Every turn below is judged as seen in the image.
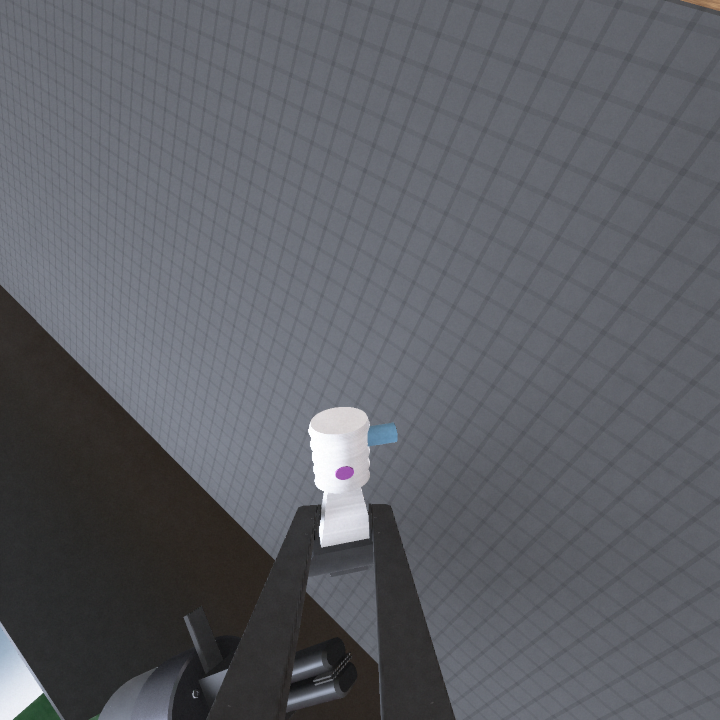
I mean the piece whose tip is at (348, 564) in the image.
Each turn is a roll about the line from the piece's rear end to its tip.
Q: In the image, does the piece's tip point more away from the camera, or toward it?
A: Away
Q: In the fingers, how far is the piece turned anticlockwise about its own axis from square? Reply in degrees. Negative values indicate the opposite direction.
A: 11
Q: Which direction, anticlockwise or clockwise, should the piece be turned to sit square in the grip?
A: Clockwise
